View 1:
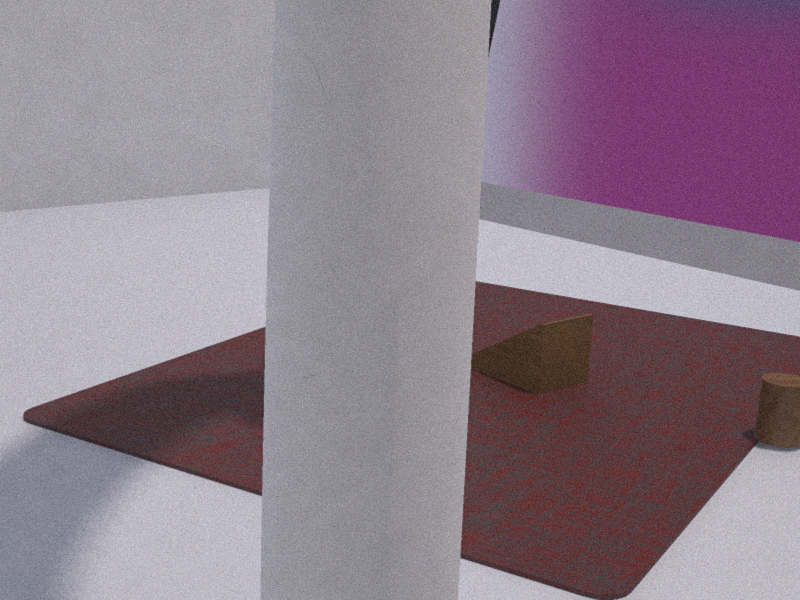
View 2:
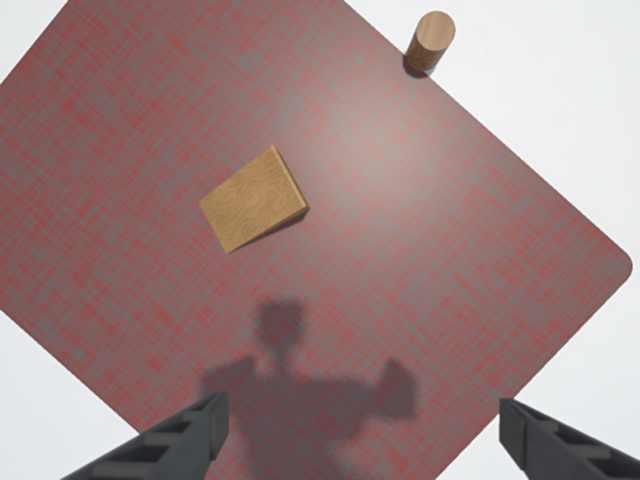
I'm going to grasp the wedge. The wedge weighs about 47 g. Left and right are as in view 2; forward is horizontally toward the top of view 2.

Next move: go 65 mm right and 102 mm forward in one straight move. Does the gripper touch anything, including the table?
No.
